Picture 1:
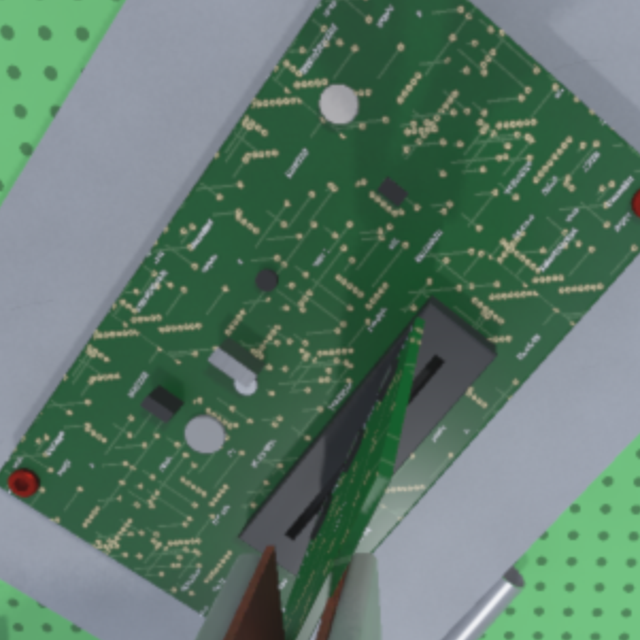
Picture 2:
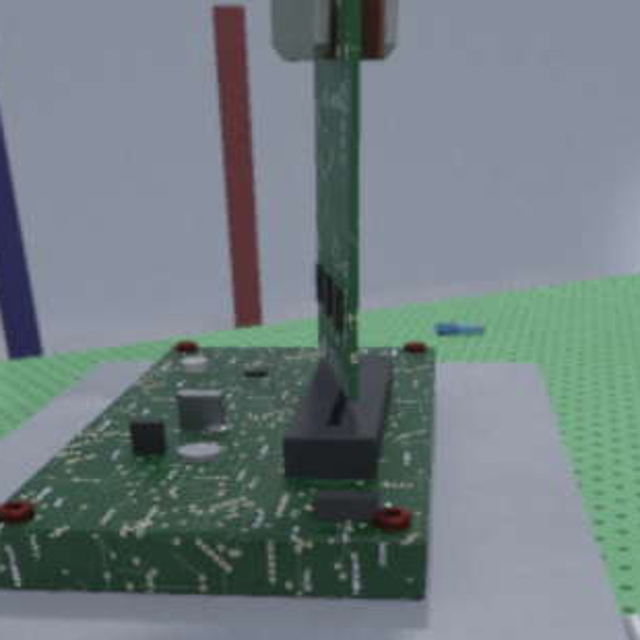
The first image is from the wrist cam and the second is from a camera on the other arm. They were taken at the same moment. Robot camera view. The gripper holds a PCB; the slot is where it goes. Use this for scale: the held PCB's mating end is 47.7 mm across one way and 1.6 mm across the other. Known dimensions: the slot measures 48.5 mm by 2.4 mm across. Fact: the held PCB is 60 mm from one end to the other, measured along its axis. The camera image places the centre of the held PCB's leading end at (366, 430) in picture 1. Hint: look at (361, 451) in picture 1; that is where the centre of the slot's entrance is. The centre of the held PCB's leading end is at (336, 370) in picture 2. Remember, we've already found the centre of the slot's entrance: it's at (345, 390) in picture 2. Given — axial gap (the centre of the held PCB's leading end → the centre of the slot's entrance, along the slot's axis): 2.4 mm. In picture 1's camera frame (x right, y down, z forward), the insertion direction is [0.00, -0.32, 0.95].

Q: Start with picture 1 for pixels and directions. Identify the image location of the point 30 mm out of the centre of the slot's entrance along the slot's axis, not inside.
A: (333, 534)
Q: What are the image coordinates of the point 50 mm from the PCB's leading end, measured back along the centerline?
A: (314, 594)
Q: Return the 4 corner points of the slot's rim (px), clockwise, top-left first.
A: (435, 353), (445, 361), (293, 541), (283, 534)
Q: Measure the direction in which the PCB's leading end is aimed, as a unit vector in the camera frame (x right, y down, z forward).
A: [-0.01, -0.32, 0.95]
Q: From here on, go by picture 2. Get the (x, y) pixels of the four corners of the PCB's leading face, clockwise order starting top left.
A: (318, 345), (325, 345), (357, 401), (348, 401)
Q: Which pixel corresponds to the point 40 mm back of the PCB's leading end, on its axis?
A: (334, 129)
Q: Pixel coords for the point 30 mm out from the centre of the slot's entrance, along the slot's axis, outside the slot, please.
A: (343, 214)
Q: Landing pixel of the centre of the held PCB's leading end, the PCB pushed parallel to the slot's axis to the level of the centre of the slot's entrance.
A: (336, 383)
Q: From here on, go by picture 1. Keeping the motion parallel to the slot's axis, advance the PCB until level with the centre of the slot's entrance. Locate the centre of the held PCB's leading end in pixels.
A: (368, 424)
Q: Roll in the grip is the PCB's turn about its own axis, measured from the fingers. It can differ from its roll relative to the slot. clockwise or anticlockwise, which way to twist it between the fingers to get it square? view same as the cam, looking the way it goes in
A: anticlockwise
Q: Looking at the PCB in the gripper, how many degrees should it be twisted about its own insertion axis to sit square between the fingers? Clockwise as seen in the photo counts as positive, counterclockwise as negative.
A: -27°
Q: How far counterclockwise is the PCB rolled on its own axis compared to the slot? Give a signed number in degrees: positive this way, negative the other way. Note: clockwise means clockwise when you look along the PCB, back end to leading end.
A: 13
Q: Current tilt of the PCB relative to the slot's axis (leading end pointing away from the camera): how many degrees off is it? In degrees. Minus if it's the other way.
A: 0
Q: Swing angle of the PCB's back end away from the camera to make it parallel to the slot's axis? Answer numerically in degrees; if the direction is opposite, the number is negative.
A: 0
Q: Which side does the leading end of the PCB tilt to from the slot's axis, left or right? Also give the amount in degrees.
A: left, 1°
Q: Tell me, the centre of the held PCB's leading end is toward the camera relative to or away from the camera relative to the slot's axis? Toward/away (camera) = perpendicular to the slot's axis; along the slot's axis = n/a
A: toward
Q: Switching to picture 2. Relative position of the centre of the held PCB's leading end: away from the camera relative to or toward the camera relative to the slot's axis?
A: away
